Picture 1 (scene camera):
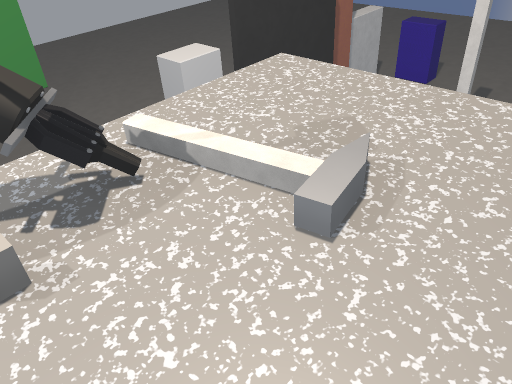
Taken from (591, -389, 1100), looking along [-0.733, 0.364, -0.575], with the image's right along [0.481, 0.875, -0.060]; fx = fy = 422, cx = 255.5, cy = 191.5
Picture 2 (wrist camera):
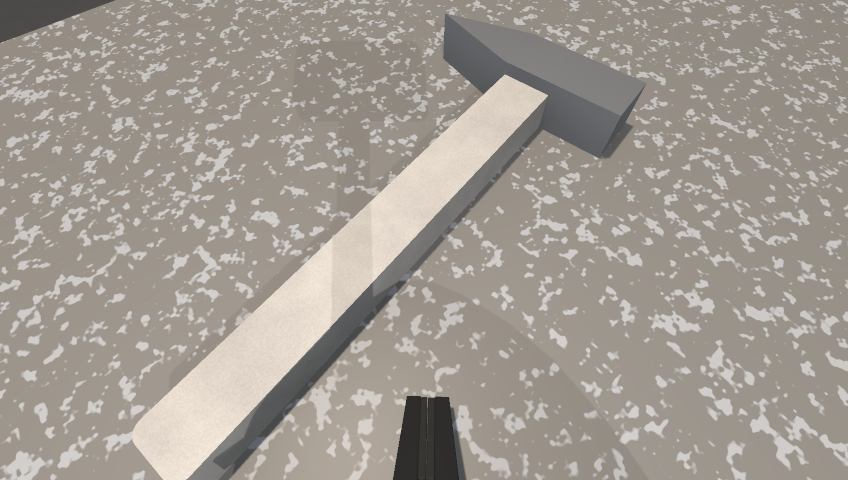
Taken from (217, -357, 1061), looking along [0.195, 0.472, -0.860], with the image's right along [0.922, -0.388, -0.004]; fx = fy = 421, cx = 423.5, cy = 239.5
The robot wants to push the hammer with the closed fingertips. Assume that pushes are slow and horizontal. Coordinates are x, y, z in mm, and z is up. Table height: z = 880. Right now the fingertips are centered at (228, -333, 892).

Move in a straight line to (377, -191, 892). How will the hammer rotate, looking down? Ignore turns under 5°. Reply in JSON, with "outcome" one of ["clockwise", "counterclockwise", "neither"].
{"outcome": "counterclockwise"}

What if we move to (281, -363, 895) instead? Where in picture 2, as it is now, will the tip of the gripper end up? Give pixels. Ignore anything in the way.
(595, 429)

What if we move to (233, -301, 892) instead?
(408, 327)

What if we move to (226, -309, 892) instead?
(401, 352)
